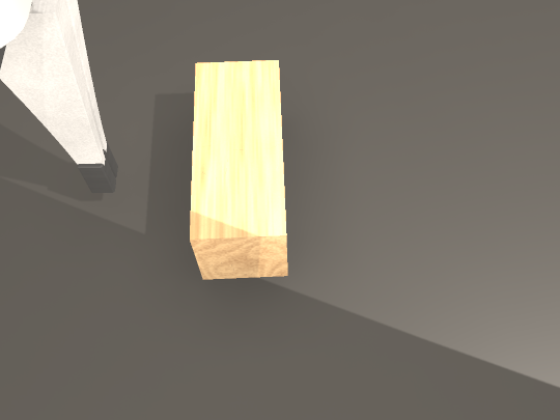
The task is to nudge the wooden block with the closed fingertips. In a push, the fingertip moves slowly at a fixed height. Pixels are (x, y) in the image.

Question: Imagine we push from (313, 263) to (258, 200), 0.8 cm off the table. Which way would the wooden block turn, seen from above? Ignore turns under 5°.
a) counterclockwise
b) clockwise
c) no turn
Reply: b
